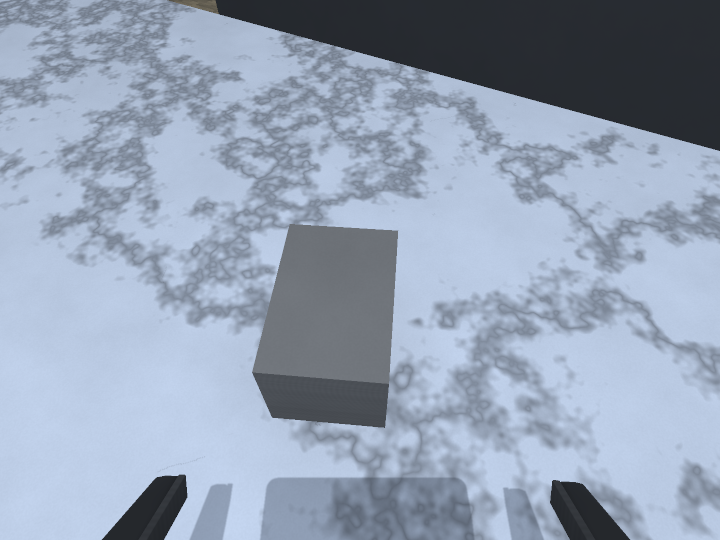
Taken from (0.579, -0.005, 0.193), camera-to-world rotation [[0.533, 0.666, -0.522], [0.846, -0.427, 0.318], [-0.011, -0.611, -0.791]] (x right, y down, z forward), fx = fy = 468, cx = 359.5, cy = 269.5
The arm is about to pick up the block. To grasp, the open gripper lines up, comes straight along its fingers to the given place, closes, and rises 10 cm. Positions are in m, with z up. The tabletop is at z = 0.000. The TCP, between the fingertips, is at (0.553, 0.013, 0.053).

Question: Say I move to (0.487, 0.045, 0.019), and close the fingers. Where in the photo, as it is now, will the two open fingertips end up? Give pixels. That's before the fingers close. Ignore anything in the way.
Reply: (231, 324) and (465, 326)

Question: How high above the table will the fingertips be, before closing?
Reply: 0.019 m

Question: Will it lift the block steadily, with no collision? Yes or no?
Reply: Yes
